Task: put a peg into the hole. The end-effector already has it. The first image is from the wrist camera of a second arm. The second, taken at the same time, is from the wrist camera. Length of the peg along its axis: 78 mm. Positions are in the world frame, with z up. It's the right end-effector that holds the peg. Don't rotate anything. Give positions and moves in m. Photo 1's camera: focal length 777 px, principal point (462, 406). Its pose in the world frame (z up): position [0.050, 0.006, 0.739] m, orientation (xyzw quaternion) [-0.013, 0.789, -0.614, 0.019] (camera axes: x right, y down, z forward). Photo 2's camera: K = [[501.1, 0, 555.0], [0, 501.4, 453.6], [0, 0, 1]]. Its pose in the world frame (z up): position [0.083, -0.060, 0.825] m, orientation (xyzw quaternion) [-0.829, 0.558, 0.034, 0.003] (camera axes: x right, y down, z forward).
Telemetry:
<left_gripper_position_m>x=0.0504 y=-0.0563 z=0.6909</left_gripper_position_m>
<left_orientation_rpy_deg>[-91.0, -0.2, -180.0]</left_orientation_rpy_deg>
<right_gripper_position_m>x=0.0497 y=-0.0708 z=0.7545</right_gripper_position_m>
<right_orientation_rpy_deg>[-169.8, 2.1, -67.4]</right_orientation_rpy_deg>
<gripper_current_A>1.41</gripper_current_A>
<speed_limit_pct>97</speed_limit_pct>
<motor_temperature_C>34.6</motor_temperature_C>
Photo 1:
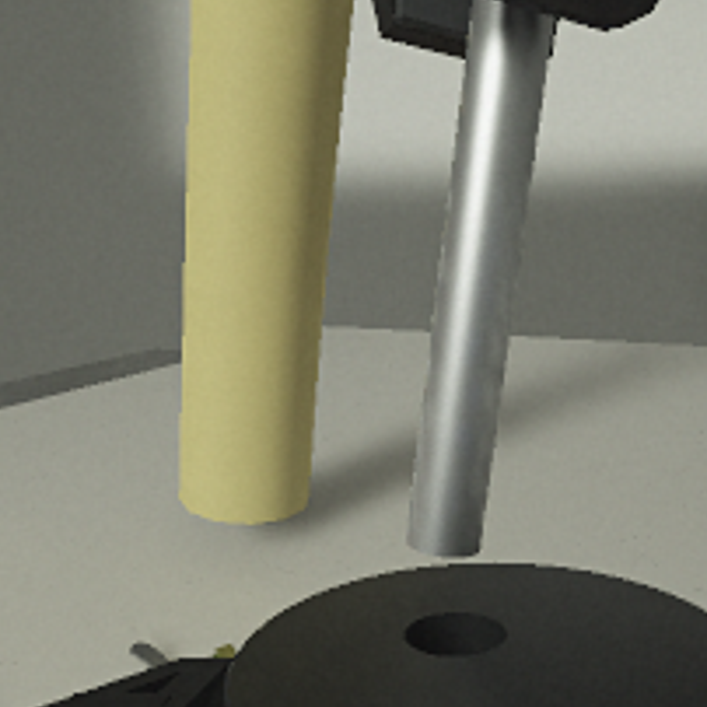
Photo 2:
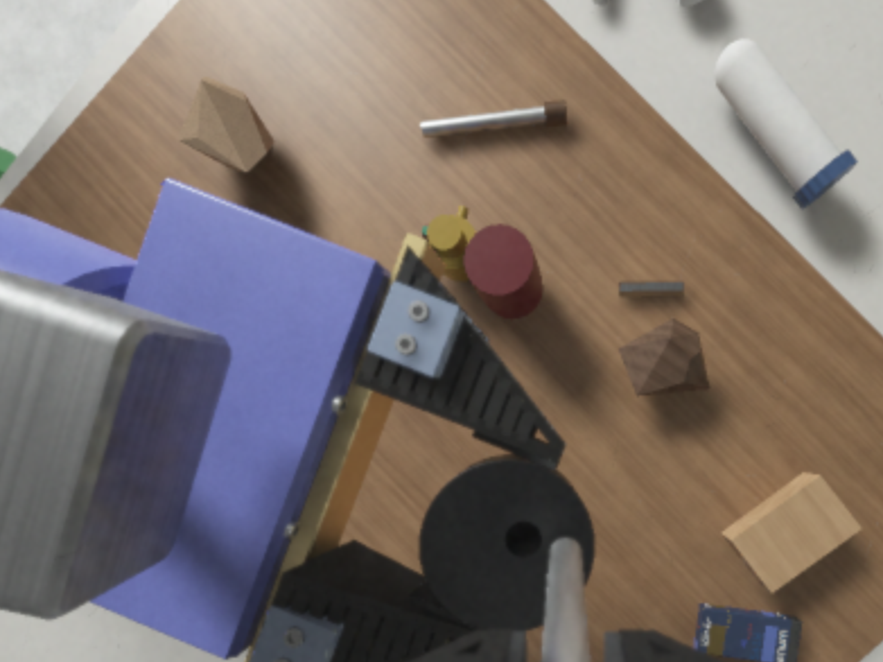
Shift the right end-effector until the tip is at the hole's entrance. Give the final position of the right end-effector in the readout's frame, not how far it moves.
x=0.0480 y=-0.0601 z=0.7509
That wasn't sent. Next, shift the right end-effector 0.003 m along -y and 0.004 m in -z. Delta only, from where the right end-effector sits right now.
x=0.0000 y=-0.0030 z=-0.0040
